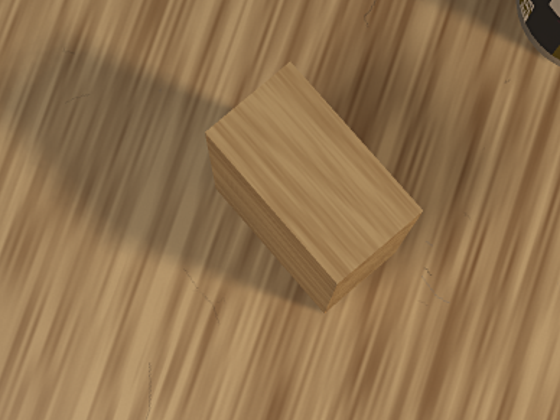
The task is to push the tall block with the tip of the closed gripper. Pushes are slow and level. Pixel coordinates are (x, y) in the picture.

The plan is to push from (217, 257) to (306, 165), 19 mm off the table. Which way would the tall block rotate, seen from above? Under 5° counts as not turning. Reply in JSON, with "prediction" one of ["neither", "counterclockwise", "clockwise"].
{"prediction": "clockwise"}
